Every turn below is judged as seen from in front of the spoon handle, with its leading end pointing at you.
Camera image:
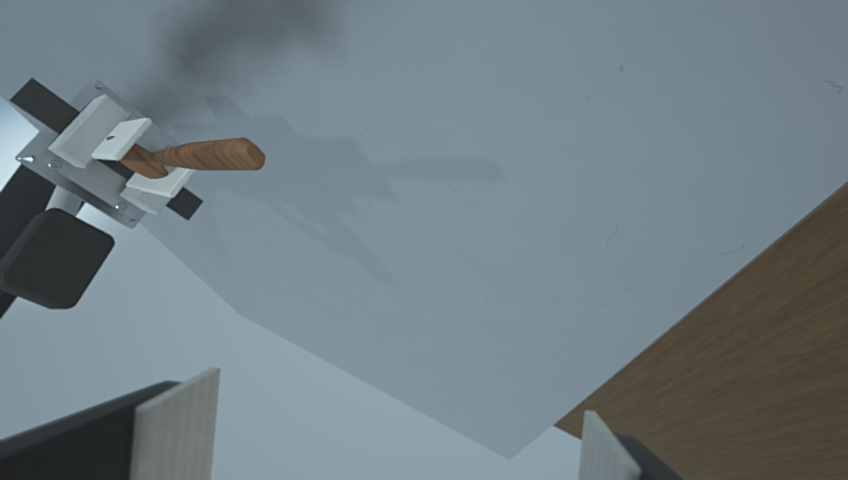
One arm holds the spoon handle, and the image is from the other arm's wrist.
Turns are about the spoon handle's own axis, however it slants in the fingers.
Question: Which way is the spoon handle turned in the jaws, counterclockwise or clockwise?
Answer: clockwise

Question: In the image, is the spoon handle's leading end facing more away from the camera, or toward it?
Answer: toward

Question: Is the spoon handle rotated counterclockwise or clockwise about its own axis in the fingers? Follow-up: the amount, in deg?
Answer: clockwise, 4°
